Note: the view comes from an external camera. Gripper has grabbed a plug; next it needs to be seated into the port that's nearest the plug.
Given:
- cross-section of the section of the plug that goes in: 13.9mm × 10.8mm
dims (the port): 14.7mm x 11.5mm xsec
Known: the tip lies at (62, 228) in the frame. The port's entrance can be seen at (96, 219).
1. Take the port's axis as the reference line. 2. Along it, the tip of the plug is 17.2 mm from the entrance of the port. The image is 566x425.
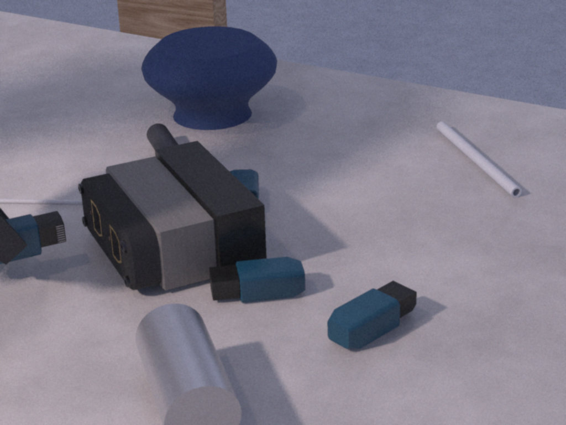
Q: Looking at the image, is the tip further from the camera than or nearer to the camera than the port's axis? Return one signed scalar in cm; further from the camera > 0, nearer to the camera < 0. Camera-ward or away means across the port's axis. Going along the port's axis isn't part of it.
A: 0.0
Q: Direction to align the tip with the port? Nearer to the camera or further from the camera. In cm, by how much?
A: 0.0 cm
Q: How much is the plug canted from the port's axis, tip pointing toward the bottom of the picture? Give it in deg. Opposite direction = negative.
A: 0
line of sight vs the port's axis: 77°
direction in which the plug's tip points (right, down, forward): [0.90, -0.22, 0.37]
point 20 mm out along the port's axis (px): (56, 229)
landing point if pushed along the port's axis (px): (96, 219)
